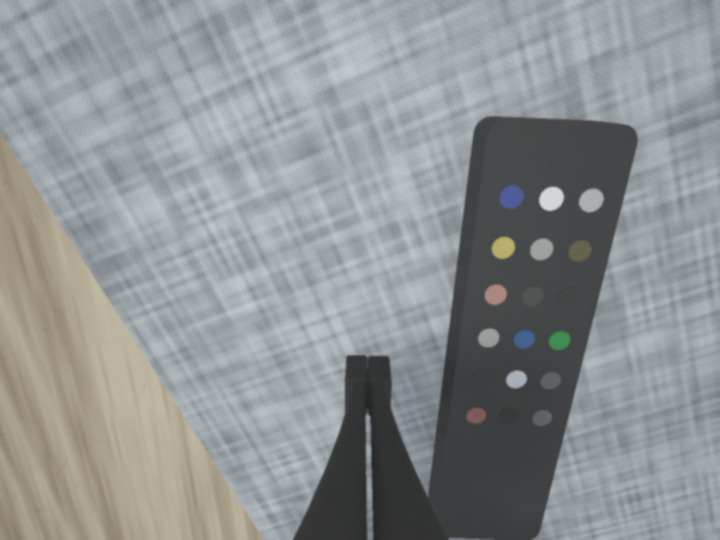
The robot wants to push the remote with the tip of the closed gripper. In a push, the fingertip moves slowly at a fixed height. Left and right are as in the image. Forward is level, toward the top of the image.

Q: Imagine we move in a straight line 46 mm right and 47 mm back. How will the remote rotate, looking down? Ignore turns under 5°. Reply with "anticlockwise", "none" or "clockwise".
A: anticlockwise

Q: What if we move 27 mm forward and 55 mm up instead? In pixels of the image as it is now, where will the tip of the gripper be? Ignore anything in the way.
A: [370, 406]

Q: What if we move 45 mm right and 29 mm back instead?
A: [477, 434]

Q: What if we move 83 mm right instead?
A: [584, 372]

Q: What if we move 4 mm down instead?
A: [367, 366]
